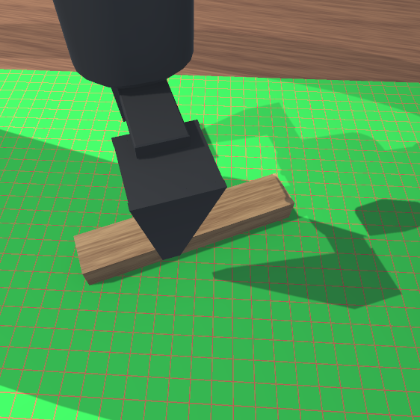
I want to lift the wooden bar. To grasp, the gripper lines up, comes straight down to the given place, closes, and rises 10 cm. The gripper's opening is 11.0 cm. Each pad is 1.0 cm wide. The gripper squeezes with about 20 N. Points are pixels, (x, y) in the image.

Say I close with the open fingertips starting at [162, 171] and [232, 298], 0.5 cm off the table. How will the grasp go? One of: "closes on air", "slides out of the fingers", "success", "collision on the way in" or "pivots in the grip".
success
